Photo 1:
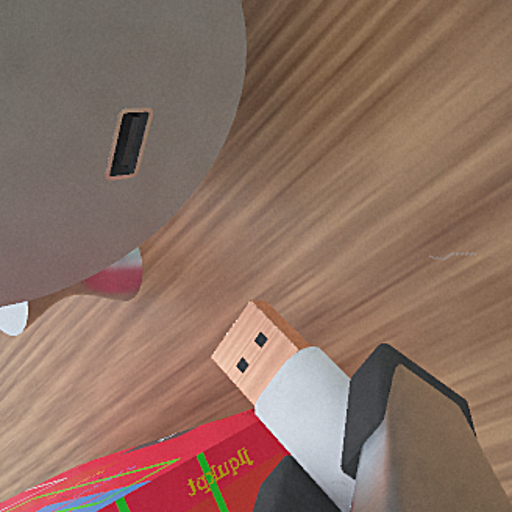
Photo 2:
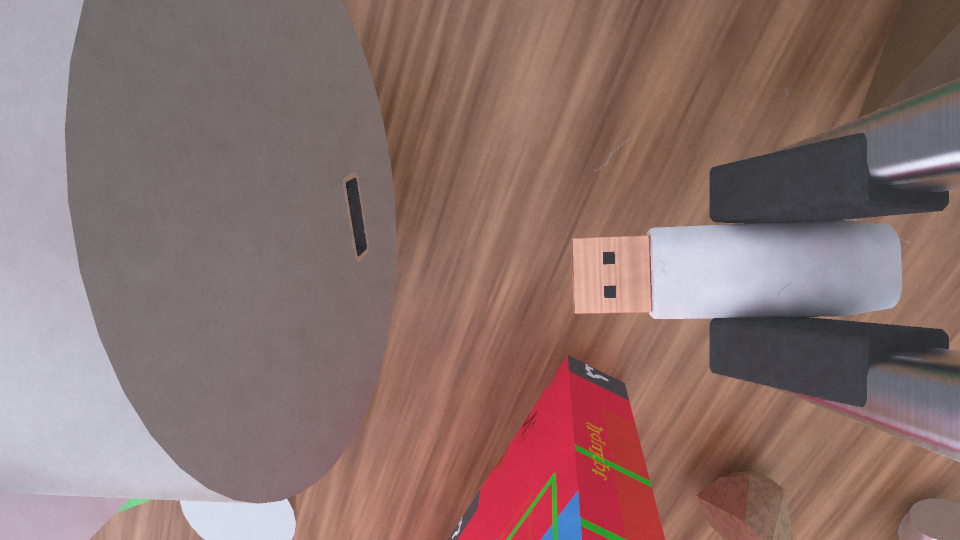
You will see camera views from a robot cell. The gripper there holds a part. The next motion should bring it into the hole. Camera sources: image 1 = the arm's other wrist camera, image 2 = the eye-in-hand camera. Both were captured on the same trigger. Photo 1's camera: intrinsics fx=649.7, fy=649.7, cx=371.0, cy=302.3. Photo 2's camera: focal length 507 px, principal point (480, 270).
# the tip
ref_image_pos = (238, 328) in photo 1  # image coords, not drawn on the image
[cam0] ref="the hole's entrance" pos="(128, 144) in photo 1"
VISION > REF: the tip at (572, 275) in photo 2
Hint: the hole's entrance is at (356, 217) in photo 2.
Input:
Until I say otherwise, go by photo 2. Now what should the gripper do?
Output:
Roll the part 20 degrees counterclockwise, as seen from its tail end. Move the part 0.0107 m up in the image and 0.0029 m towards the camera. Then slide it straight in.
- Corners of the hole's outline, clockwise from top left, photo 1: (123, 112), (149, 111), (134, 173), (108, 176)
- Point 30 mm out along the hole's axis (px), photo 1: (241, 256)
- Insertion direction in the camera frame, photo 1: [-0.69, -0.65, 0.31]
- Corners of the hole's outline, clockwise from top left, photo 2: (345, 182), (356, 176), (367, 248), (357, 257)
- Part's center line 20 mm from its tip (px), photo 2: (702, 271)
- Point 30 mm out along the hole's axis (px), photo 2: (539, 209)
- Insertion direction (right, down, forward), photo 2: [-0.99, 0.02, 0.14]
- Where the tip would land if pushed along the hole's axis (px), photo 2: (365, 280)
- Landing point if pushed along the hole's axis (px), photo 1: (113, 198)
